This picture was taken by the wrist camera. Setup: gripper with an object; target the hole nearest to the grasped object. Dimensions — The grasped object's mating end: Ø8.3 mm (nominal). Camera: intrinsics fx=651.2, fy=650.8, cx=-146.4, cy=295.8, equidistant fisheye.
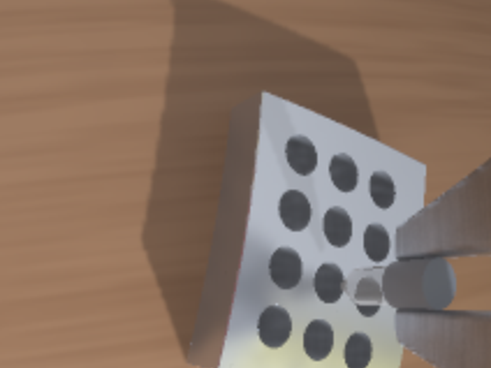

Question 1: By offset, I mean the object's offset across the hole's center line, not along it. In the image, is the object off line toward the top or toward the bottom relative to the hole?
Toward the bottom
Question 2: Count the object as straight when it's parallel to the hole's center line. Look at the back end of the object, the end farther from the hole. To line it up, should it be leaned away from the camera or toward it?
Away
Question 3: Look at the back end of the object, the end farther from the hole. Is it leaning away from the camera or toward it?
Toward it
